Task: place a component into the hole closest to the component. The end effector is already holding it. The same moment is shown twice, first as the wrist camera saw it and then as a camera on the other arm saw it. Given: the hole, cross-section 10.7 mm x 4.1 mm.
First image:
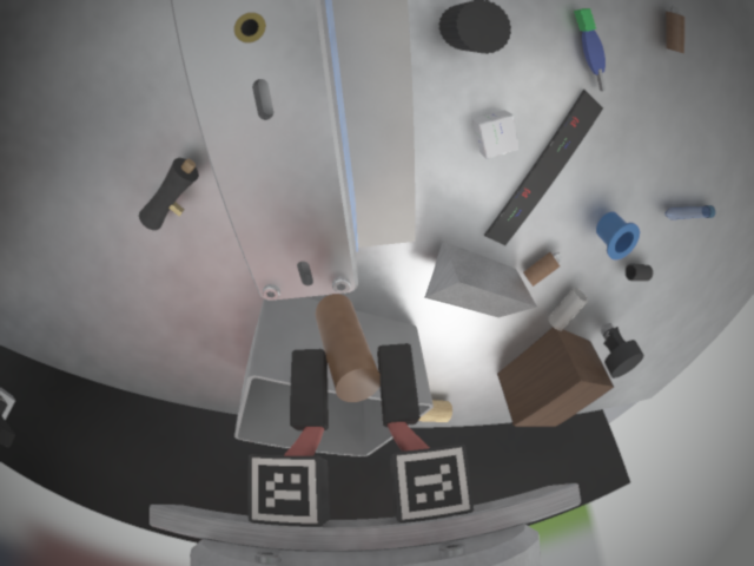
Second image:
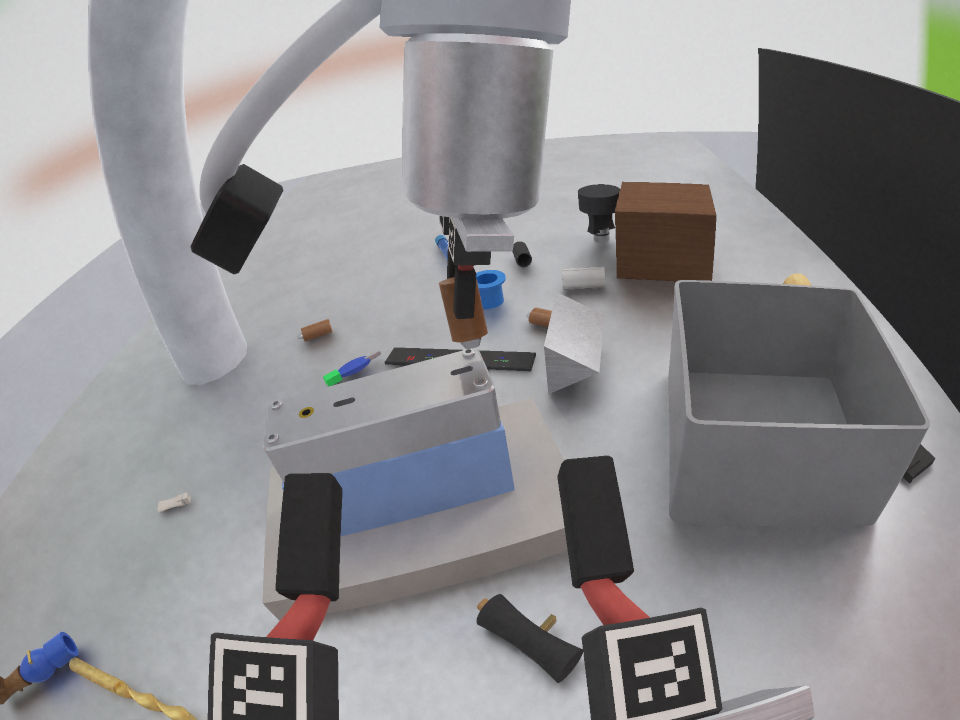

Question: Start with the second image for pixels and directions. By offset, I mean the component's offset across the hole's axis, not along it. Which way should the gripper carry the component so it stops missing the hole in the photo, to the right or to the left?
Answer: It should carry it to the left.
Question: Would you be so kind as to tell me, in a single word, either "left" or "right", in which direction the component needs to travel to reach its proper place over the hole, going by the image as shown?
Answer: left
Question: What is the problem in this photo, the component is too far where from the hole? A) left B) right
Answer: B
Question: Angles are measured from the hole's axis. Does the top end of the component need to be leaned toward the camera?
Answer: Yes
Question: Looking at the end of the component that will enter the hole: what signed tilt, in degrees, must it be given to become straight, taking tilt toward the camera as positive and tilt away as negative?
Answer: -14°
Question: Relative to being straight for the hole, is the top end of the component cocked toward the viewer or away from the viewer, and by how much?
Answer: Away from the viewer, 14°
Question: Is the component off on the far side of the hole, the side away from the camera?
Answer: Yes
